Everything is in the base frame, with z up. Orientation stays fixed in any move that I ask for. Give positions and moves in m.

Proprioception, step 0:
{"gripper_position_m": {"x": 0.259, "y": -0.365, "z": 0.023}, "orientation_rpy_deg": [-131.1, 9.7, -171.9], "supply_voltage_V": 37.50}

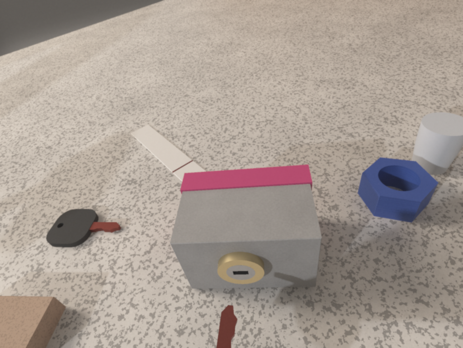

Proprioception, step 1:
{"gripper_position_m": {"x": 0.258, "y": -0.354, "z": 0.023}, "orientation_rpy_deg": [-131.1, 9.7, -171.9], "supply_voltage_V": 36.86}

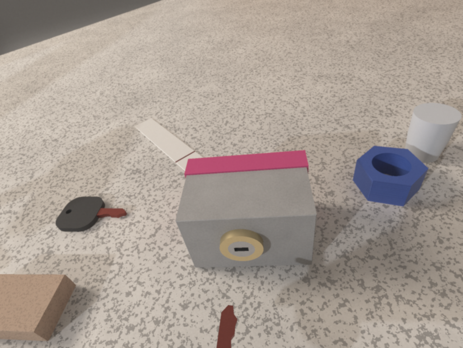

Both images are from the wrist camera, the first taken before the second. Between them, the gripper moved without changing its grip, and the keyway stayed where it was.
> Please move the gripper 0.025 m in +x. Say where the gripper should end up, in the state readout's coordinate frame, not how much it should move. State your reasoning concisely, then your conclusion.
Now at {"x": 0.258, "y": -0.354, "z": 0.023}
Move by {"x": 0.025, "y": 0.000, "z": 0.000}
x: 0.258 + 0.025 = 0.283
y: -0.354 + 0.000 = -0.354
z: 0.023 + 0.000 = 0.023
=> {"x": 0.283, "y": -0.354, "z": 0.023}
